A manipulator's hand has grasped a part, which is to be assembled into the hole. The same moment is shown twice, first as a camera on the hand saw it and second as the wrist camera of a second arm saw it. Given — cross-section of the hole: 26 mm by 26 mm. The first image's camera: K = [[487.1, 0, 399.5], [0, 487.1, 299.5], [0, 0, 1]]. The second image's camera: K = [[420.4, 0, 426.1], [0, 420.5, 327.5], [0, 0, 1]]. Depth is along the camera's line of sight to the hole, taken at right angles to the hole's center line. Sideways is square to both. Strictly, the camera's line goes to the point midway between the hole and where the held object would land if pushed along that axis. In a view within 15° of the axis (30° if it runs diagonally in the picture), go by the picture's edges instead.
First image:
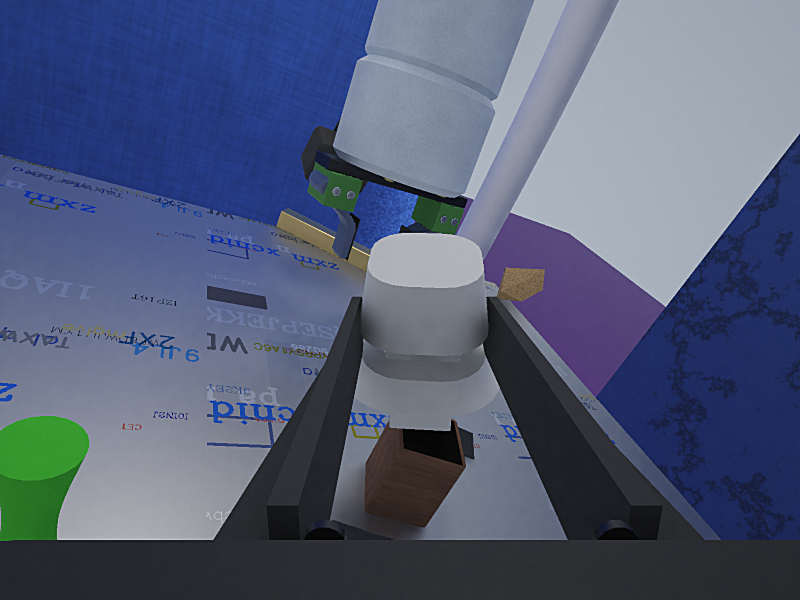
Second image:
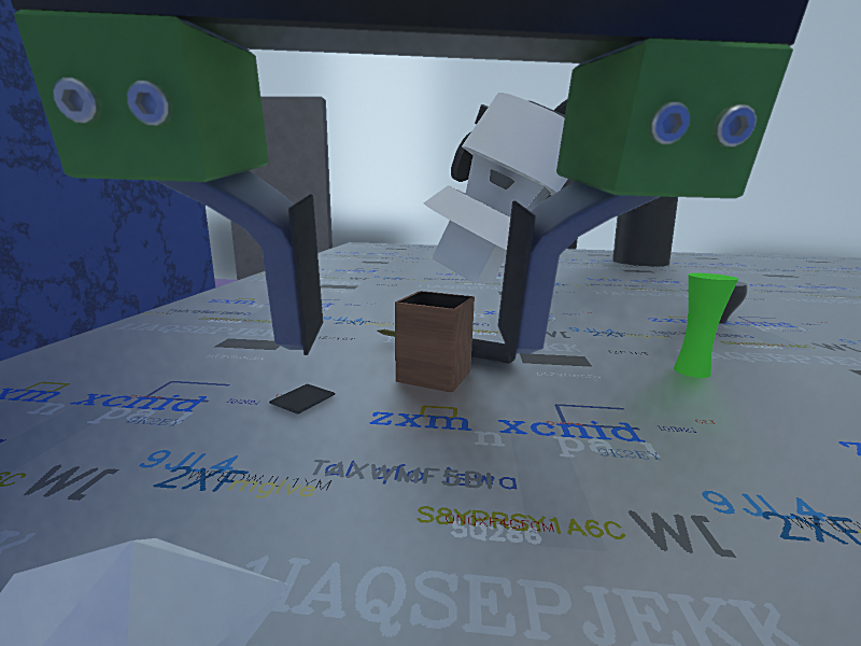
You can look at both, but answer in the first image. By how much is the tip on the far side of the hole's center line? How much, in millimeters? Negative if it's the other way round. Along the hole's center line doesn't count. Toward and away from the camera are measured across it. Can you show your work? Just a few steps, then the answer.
The first image: tip at (420, 408), hole at (430, 433)
The second image: tip at (462, 271), hole at (436, 299)
Let g be the gap along the axis, d the offset away from the first image's camera, and s the offset to the right in the first image
s ≈ -8.6 mm
In the first image it looks 6.2 mm out along the axis: 0.81 g + 0.59 d + 0.01 s = 6.2
In the second image it looks 12.8 mm out along the axis: 0.97 g - 0.16 d + 0.16 s = 12.8
Solving: g = 13.3 mm, d = -7.7 mm
Answer: -7.7

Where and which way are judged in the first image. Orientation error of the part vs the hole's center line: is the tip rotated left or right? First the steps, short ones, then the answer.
Tip at (420, 408)
50 mm back along its center line: (424, 303)
If it were straight, that would be at (480, 305)
The difference has a component of 47.2 px left
At about 2.9 px/mm, that's 47.2 / 2.9 = 16.3 mm
Its top leans asin(16.3 / 50) = 19° that way, so its tip points right
Answer: right

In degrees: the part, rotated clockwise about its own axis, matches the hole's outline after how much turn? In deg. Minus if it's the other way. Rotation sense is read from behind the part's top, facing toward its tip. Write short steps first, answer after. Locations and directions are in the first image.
Across its tip, its midline runs from (393, 406) to (448, 409)
Matched to the hole, that would run from (393, 408) to (448, 408)
So it's rolled about 5° clockwise
Answer: -5

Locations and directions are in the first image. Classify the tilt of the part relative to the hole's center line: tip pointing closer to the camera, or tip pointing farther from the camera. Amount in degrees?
16° farther

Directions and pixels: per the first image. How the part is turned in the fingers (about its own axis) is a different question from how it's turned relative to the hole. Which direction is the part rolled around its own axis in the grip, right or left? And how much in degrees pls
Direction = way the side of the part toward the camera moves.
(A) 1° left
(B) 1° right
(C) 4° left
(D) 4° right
C
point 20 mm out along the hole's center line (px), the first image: (451, 398)
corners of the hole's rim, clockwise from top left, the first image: (400, 404), (454, 421), (463, 466), (403, 448)
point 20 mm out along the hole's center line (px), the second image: (437, 255)
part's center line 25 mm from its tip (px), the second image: (489, 219)
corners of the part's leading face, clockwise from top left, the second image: (432, 259), (452, 260), (490, 282), (474, 283)
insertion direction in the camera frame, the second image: [-0.02, 0.96, 0.29]
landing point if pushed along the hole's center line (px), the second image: (461, 300)
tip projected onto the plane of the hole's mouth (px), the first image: (407, 432)

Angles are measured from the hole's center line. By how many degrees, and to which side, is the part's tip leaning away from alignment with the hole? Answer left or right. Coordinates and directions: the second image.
24 degrees, left

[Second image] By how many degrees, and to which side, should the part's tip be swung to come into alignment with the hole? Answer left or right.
24 degrees, right

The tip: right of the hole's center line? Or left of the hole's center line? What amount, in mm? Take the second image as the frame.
11.4 mm right

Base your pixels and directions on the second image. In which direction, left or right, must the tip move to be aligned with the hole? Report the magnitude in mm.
11.4 mm left
